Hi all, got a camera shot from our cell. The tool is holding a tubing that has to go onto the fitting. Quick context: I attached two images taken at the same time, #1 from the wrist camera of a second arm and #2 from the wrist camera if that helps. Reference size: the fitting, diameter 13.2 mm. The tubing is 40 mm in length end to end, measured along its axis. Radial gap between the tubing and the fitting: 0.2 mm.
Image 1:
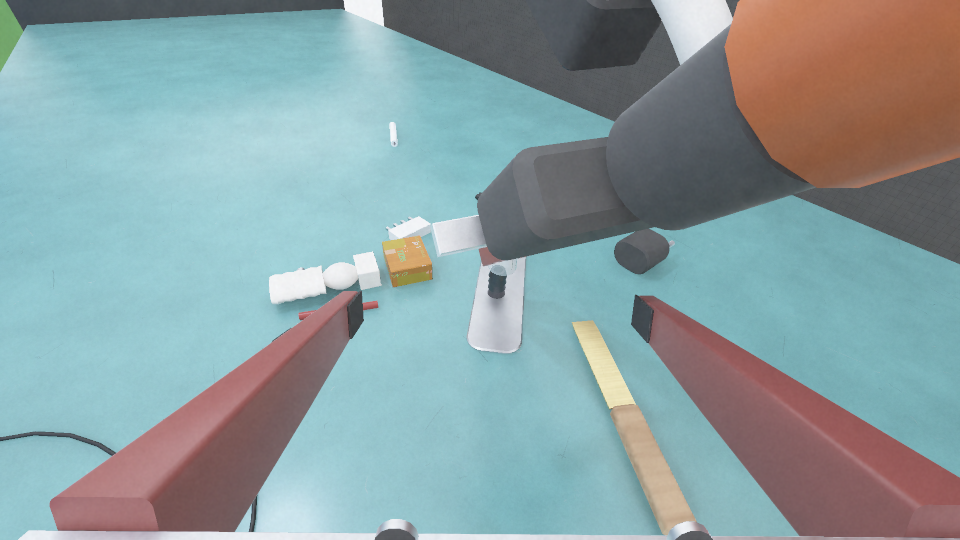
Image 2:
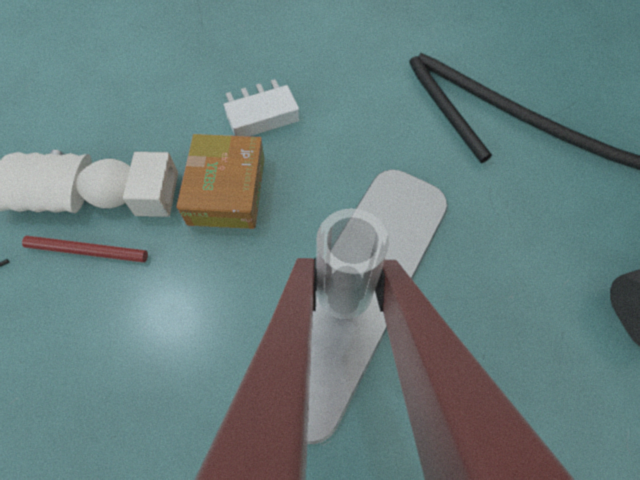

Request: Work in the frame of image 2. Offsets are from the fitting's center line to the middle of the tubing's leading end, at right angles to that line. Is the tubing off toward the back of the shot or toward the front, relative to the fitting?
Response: Toward the front
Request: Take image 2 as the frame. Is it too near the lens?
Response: Yes
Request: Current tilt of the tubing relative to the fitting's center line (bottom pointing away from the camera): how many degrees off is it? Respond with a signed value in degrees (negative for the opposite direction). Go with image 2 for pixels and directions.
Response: 0.0
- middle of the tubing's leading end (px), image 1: (502, 267)
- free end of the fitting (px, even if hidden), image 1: (498, 269)
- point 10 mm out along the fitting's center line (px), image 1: (499, 258)
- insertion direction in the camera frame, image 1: [-0.04, 0.77, 0.64]
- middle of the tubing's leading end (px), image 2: (344, 292)
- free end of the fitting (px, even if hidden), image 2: (347, 278)
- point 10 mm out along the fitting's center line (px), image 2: (348, 268)
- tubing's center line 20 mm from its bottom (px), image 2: (348, 269)
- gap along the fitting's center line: 9.2 mm
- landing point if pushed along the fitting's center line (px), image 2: (343, 300)
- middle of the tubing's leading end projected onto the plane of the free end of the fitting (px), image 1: (501, 277)
